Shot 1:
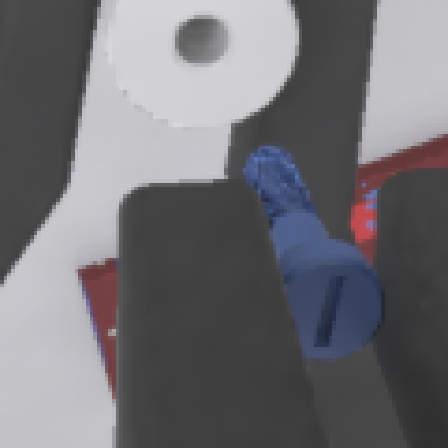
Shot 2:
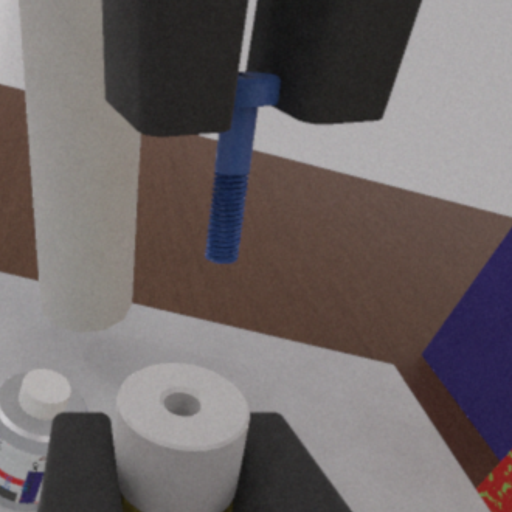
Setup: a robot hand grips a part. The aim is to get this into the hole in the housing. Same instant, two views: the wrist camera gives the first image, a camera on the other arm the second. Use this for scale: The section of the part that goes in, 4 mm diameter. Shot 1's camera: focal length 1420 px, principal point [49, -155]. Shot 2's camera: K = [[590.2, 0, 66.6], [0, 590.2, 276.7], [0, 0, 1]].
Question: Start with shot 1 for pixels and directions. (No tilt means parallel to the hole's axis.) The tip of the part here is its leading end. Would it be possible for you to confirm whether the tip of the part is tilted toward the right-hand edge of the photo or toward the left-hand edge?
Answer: It is tilted toward the left-hand edge.
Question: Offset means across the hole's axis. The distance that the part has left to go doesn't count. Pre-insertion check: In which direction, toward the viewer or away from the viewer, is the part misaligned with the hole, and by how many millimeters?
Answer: Away from the viewer, 1.5 mm
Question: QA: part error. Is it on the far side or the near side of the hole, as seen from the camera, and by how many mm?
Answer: Far side, 1.5 mm
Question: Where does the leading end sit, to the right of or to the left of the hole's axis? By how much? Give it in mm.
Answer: 2.0 mm right
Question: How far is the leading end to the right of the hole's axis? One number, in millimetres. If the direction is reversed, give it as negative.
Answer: 2.0
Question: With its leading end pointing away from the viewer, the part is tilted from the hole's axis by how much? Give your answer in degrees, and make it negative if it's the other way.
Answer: 3
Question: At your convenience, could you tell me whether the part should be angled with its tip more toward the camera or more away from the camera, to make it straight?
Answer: Toward
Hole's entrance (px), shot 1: [203, 43]
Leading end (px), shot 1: [269, 167]
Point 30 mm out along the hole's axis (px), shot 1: [255, 209]
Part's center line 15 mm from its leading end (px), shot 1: [309, 264]
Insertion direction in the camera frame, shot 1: [-0.03, -0.28, 0.96]
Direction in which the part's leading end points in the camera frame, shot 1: [-0.04, -0.22, 0.97]
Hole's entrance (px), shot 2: [182, 400]
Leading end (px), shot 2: [221, 257]
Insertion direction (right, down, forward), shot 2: [0.00, 0.88, 0.48]
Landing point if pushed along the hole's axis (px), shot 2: [200, 402]
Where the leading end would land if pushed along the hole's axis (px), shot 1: [228, 50]
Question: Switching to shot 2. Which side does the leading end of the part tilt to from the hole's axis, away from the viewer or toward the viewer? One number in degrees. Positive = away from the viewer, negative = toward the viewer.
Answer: -3
